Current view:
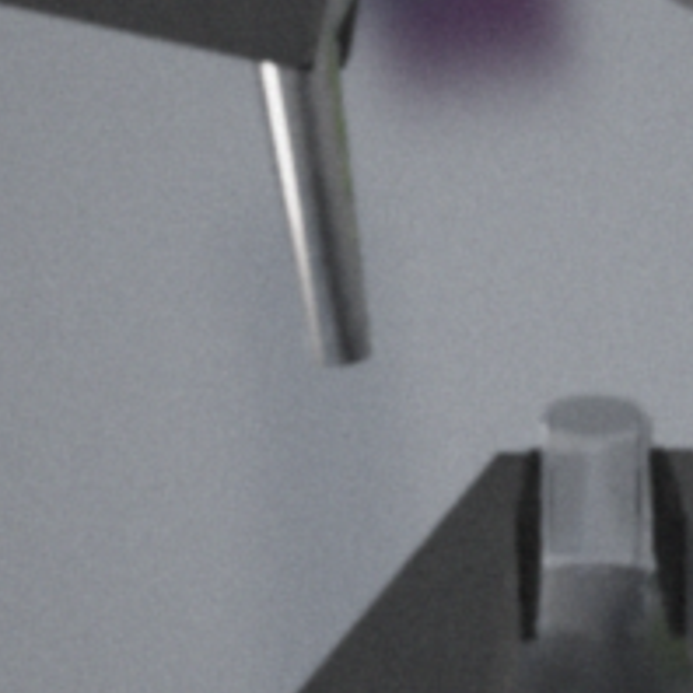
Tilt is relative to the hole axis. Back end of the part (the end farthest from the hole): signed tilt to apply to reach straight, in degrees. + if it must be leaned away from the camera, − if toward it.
-4°
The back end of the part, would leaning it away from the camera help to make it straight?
No
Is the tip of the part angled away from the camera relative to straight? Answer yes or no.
no
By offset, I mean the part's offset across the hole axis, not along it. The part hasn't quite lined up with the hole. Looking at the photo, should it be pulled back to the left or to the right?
It should be pulled back to the right.
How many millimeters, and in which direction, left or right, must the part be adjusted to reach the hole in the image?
34.9 mm, right
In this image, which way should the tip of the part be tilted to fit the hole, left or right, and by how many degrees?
Left, 3 degrees
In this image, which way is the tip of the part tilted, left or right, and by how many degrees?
Right, 3 degrees
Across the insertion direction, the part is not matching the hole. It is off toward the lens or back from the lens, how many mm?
Back from the lens, 6.5 mm.
